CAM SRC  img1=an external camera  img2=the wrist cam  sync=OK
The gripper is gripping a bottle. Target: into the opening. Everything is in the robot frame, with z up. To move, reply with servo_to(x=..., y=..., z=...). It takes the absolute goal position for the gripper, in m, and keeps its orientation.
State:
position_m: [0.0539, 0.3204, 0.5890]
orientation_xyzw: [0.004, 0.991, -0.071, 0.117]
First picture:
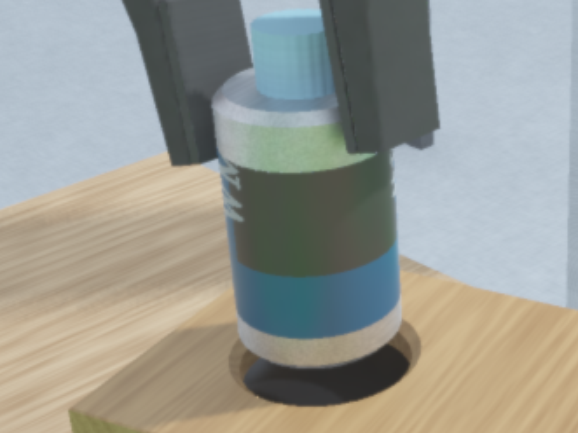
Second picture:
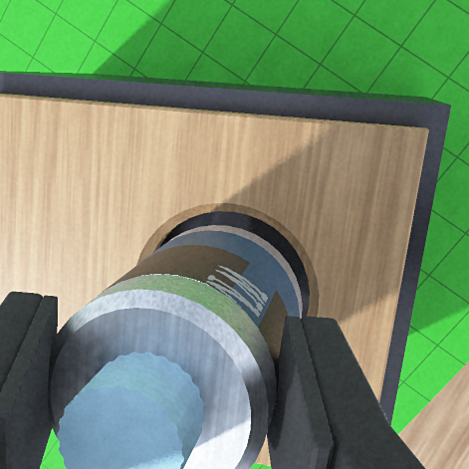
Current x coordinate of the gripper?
0.0539

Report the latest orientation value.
[0.004, 0.991, -0.071, 0.117]
